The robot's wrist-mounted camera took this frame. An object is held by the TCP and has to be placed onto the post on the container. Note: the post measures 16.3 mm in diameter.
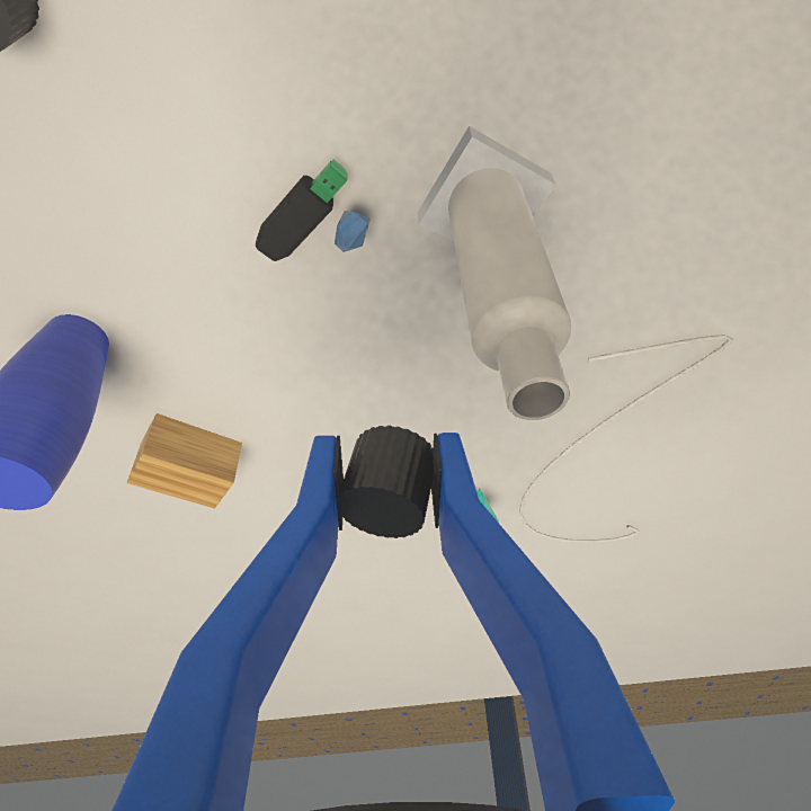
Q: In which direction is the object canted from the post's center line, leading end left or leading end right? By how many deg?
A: right, 13°
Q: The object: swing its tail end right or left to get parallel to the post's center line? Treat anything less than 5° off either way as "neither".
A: right
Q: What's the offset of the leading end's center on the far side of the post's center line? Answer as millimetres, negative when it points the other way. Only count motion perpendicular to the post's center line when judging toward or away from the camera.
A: 10
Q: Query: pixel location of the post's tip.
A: [538, 400]
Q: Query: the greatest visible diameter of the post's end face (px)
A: 64 px
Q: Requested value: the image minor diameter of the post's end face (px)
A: 42 px
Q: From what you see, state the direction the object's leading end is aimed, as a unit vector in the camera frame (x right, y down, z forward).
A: [0.20, -0.72, 0.67]
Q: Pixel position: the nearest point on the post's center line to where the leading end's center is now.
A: [540, 408]
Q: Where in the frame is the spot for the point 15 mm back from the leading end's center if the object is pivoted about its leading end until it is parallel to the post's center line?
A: [397, 499]
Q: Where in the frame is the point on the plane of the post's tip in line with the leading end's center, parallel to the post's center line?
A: [395, 445]
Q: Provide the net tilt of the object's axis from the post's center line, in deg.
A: 13°
